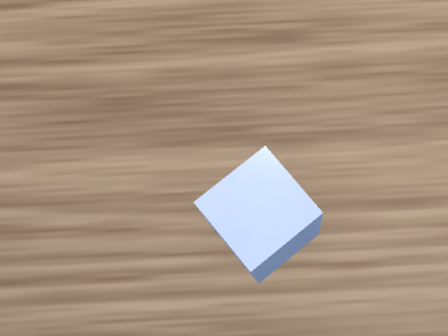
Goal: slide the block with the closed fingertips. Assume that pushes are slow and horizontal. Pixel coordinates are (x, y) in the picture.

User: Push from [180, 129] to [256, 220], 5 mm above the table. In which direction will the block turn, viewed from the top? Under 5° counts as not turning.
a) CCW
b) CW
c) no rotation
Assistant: c
